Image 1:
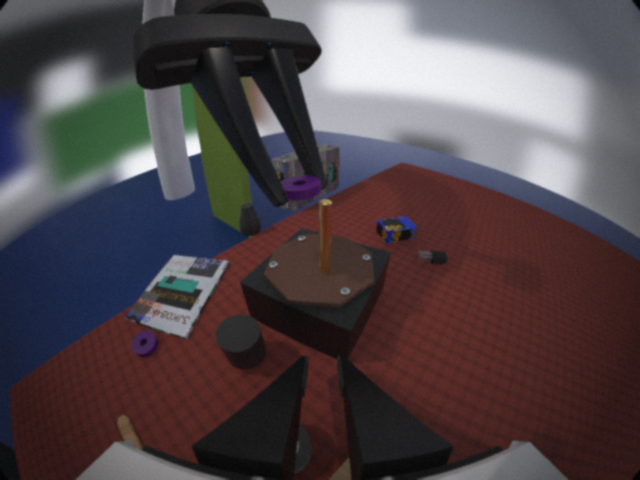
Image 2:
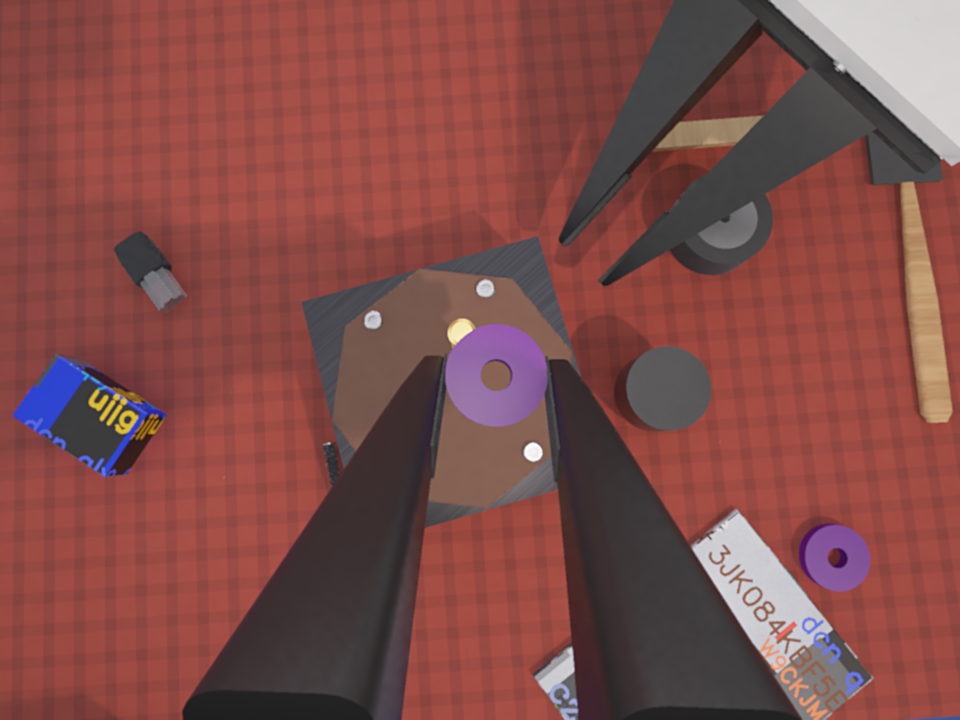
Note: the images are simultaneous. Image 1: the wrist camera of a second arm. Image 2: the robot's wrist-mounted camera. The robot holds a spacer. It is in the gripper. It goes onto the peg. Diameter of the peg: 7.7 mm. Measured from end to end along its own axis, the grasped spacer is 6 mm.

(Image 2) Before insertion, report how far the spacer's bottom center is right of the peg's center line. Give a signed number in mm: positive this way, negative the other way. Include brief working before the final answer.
Bottom at [495, 376], peg at [461, 332]
Gap along the axis ≈ 5.4 mm
Pushed straight on, it lands at [494, 378]
Its miss has a component of 33.1 px right
Scale that way ≈ 3.67 px/mm
Offset = 33.1 / 3.67 = 9.0 mm
=> 9.0
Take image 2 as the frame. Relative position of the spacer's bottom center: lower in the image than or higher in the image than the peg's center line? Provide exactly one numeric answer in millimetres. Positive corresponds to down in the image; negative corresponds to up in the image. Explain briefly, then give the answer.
Bottom at [495, 376], peg at [461, 332]
Gap along the axis ≈ 5.4 mm
Pushed straight on, it lands at [494, 378]
Its miss has a component of 46.4 px down in the image
Scale that way ≈ 3.64 px/mm
Offset = 46.4 / 3.64 = 12.7 mm
=> 12.7
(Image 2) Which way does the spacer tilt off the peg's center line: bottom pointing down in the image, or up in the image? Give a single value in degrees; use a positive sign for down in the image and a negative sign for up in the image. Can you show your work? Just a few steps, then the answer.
Bottom at [495, 376]
10 mm back along its center line: [497, 374]
If it were straight, that would be at [495, 372]
The difference has a component of 1.3 px down in the image
At about 4.0 px/mm, that's 1.3 / 4.0 = 0.3 mm
Its top leans asin(0.3 / 10) = 2° that way, so its bottom points up in the image
=> -2
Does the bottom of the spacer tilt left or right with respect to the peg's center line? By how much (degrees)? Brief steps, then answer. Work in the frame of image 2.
Bottom at [495, 376]
10 mm back along its center line: [497, 374]
If it were straight, that would be at [495, 372]
The difference has a component of 1.8 px right
At about 4.02 px/mm, that's 1.8 / 4.02 = 0.4 mm
Its top leans asin(0.4 / 10) = 2° that way, so its bottom points left
=> Left, 2 degrees
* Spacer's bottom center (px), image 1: [300, 191]
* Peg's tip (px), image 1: [325, 201]
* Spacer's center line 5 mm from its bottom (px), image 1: [299, 184]
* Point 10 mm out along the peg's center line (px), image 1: [325, 186]
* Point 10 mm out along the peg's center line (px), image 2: [460, 325]
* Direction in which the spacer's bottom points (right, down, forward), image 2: [-0.03, 0.09, 1.00]
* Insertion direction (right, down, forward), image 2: [0.01, 0.12, 0.99]
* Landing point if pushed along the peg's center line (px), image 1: [300, 199]
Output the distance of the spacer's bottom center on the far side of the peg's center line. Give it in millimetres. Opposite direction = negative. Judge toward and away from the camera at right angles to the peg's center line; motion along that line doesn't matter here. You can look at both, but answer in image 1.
3.0
